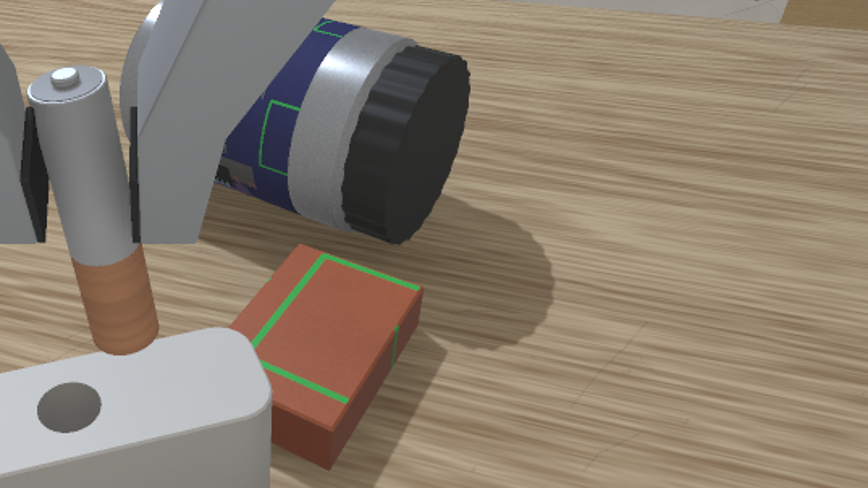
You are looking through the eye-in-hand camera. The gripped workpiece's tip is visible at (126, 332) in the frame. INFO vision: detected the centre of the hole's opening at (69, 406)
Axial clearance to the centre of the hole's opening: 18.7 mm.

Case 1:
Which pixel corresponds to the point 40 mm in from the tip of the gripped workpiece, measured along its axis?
(72, 109)
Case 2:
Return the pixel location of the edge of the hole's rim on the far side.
(66, 382)
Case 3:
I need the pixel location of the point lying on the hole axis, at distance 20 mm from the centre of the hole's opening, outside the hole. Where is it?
(54, 321)
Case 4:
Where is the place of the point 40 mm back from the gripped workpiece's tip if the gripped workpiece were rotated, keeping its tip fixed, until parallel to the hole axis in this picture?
(101, 109)
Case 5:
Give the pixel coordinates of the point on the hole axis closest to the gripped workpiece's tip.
(55, 327)
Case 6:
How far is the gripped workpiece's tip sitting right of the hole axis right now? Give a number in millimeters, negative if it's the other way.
10.8
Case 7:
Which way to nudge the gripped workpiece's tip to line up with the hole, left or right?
Left
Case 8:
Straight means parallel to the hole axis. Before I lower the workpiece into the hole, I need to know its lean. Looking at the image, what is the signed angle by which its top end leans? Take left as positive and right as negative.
5.3°
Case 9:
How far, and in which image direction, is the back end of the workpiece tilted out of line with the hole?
5.3° to the left
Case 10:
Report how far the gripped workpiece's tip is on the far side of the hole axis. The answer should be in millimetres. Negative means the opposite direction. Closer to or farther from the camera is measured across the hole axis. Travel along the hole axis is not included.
-3.7
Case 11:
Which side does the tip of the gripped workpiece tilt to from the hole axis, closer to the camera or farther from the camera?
Closer
